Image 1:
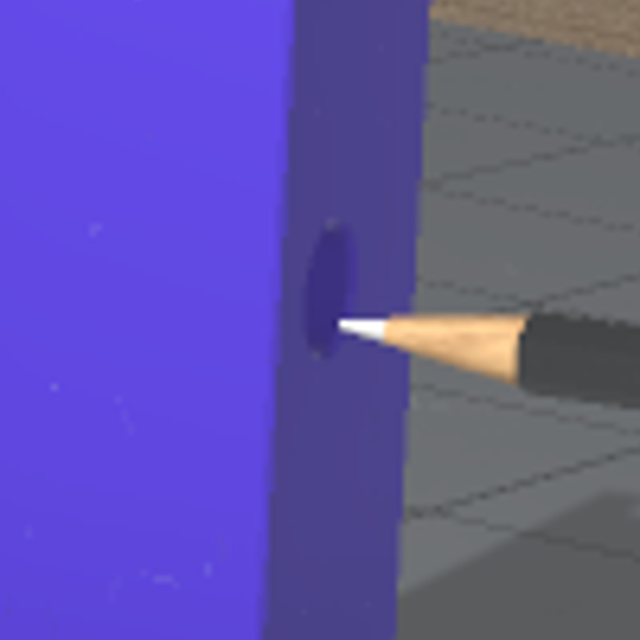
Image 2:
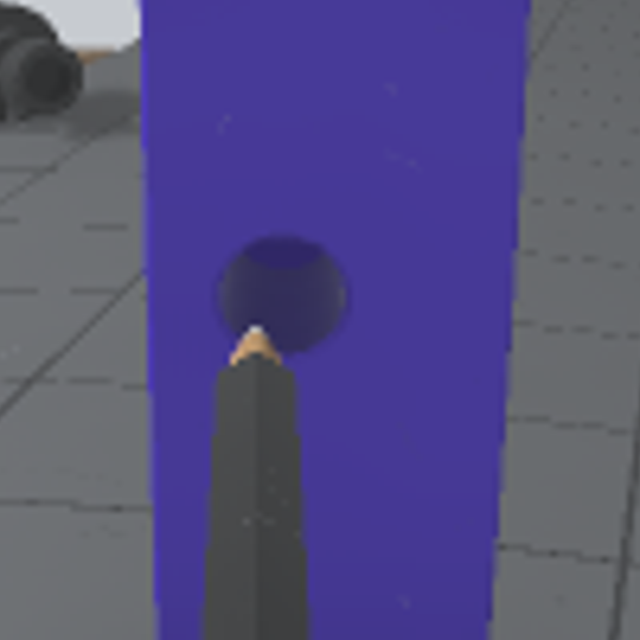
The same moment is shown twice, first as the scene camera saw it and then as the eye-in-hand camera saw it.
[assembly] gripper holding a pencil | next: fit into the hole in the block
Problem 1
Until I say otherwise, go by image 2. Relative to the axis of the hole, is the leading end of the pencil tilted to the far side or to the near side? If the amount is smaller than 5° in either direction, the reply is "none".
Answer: none

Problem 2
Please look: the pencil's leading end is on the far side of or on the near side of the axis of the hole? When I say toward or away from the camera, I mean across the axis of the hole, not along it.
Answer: far side

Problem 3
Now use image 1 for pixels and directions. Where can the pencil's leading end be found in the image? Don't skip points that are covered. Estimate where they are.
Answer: (341, 324)

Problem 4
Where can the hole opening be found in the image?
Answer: (331, 290)

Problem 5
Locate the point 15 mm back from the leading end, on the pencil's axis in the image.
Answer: (500, 347)

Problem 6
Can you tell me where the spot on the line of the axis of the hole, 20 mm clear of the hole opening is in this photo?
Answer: (542, 322)

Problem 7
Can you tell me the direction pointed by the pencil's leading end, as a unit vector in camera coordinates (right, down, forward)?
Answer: [-0.97, -0.16, 0.16]

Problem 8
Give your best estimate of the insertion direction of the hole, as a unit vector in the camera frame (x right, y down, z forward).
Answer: [-0.97, -0.16, 0.18]

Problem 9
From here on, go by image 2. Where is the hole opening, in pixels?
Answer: (282, 299)

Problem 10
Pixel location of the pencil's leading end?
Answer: (256, 328)

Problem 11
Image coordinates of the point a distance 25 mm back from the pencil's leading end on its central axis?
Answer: (256, 423)

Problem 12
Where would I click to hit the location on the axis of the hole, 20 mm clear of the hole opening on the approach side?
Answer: (281, 368)

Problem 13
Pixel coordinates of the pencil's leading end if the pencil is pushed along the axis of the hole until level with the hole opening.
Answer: (256, 322)

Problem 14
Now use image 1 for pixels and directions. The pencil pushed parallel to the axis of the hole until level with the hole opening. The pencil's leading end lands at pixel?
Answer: (319, 320)
